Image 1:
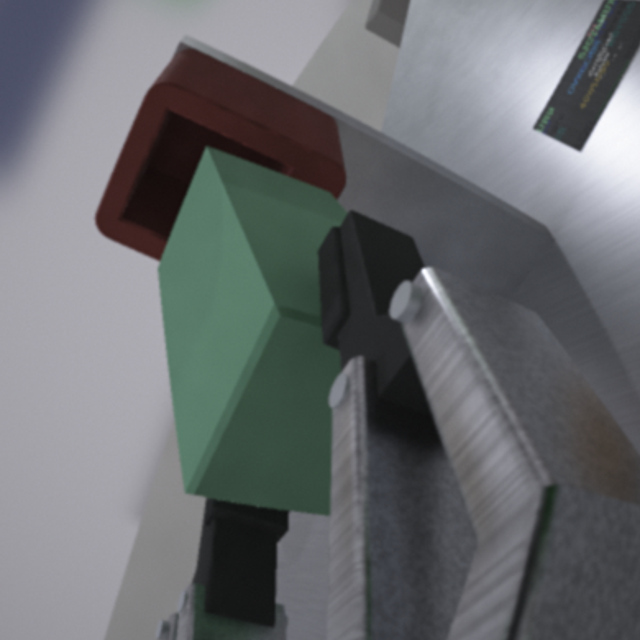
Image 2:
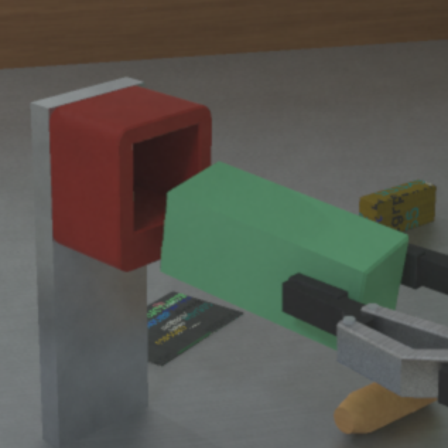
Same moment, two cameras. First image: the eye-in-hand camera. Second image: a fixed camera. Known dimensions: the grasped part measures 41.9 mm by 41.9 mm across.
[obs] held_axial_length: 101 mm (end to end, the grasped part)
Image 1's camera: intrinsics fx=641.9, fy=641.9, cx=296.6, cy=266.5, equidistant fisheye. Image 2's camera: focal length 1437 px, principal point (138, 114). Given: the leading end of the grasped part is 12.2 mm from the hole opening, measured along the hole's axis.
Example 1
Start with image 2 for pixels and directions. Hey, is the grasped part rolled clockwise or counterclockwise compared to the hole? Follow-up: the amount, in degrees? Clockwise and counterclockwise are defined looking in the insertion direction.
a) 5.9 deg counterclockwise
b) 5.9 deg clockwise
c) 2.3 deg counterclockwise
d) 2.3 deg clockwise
c
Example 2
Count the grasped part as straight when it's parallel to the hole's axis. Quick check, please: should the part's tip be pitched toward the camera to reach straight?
No
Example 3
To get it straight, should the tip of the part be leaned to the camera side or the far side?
Lean it 14.7° to the far side.
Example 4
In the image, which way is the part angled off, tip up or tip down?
Tip up
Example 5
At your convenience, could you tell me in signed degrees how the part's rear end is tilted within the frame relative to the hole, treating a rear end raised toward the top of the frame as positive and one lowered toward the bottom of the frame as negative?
-2.4°
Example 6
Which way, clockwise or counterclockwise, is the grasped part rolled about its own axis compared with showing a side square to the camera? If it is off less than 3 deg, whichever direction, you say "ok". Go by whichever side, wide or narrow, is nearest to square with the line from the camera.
Counterclockwise
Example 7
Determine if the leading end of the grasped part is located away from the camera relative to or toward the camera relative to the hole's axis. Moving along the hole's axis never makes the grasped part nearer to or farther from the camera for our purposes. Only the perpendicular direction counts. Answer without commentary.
Away
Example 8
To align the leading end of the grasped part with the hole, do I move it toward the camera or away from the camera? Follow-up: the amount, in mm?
Toward, 8 mm
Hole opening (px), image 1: (202, 193)
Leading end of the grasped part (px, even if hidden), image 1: (242, 228)
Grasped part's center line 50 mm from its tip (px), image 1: (275, 303)
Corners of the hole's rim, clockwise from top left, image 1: (168, 110), (290, 168), (233, 268), (120, 218)
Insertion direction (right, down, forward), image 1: [0.00, -0.53, 0.85]
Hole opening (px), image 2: (168, 177)
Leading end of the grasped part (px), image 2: (187, 214)
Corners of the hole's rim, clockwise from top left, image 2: (134, 144), (200, 124), (200, 208), (135, 232)
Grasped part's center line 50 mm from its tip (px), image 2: (279, 253)
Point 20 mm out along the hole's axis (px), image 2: (198, 188)
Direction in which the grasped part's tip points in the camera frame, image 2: [-0.81, -0.31, 0.50]
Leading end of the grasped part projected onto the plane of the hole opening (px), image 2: (169, 208)
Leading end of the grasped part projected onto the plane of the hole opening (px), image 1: (245, 211)
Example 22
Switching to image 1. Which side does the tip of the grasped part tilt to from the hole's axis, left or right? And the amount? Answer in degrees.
Left, 11.6 deg
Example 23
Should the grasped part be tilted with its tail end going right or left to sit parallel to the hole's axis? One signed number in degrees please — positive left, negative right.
11.6
